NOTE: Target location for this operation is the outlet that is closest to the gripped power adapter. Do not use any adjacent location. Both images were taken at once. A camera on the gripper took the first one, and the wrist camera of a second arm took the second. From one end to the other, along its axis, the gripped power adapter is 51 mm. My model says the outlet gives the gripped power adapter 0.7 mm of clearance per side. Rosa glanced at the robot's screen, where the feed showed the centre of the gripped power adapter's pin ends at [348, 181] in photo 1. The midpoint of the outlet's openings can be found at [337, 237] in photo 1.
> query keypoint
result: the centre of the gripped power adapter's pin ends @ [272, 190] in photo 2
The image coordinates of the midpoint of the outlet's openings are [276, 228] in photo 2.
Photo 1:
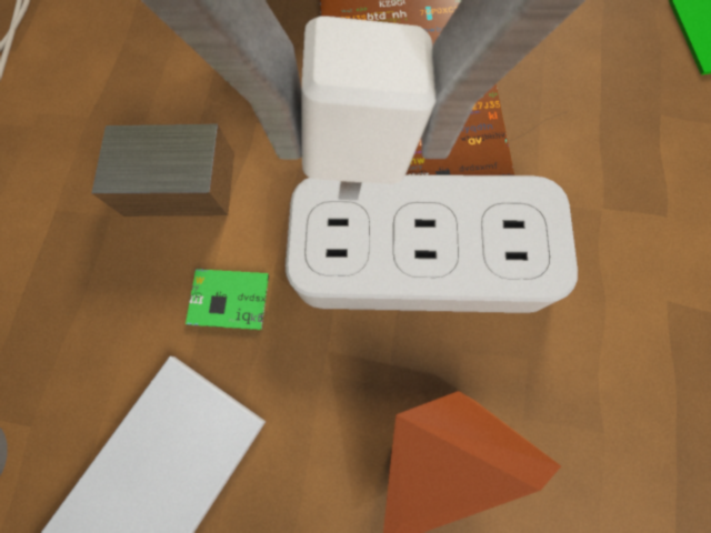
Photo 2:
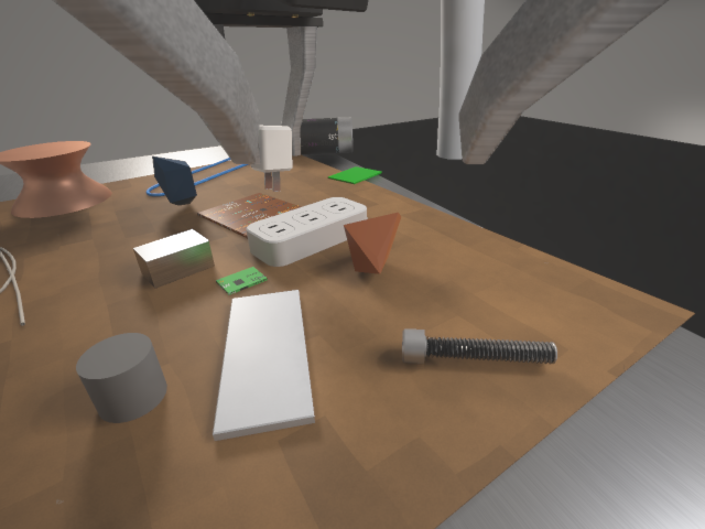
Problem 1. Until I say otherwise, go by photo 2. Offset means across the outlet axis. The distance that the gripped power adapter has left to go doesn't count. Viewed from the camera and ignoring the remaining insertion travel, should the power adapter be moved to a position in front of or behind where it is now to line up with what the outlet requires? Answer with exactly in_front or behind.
in_front
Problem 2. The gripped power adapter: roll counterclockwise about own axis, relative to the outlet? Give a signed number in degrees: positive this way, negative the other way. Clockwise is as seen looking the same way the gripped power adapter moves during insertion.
1
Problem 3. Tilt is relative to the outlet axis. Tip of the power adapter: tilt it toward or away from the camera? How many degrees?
Away, 7°
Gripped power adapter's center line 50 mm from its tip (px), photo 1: [370, 56]
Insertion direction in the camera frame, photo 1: [0.04, 0.29, 0.96]
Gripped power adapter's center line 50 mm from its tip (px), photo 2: [270, 126]
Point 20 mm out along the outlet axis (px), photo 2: [273, 206]
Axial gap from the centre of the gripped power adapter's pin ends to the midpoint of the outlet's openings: 31 mm
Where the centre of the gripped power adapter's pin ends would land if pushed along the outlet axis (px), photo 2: [277, 224]
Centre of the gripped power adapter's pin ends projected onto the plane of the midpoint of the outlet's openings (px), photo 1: [352, 218]
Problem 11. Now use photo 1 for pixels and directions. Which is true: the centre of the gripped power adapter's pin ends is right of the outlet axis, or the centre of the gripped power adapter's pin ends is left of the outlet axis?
Right
